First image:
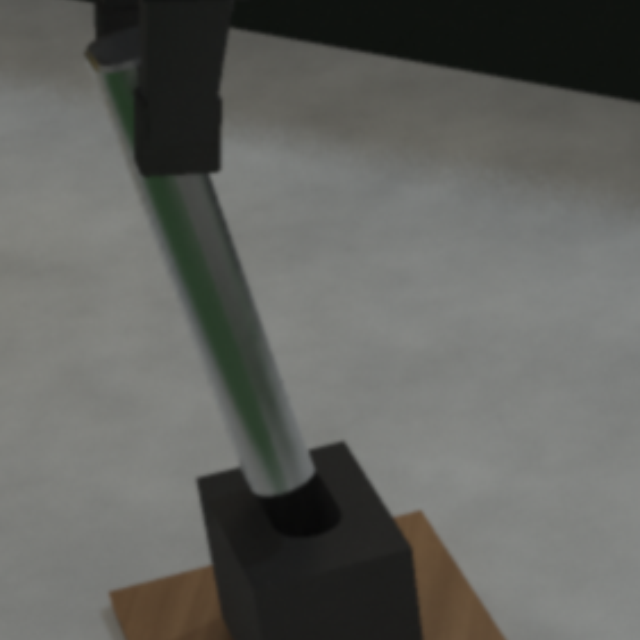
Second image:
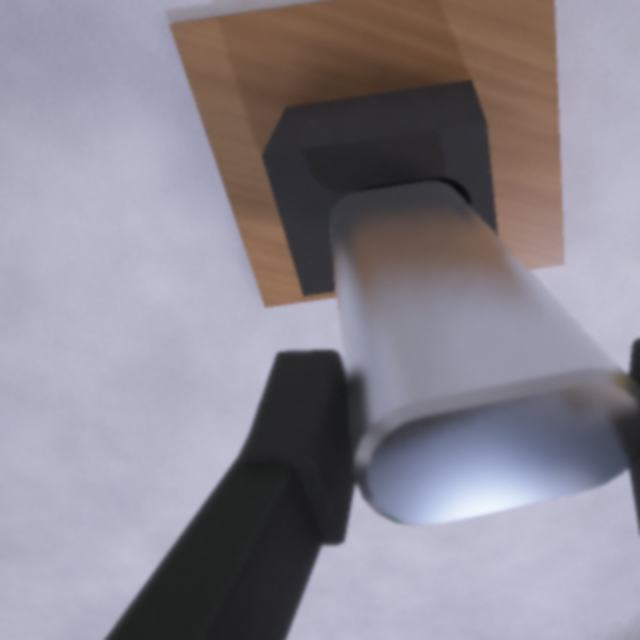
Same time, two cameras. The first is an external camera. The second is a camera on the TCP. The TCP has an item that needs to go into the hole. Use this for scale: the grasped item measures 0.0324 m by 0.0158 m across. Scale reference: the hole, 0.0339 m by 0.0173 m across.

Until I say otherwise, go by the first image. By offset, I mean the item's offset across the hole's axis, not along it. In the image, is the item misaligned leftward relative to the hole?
Yes
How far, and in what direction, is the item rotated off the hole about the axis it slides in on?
2 degrees clockwise
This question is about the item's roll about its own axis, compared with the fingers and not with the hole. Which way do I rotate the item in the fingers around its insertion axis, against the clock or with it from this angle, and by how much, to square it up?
With the clock, 2°
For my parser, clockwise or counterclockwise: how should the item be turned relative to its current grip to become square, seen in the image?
clockwise
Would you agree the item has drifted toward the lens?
Yes
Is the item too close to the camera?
Yes.
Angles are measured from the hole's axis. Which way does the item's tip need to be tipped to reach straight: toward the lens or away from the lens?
Away from the lens, by 7°.
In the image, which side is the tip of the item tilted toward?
Right
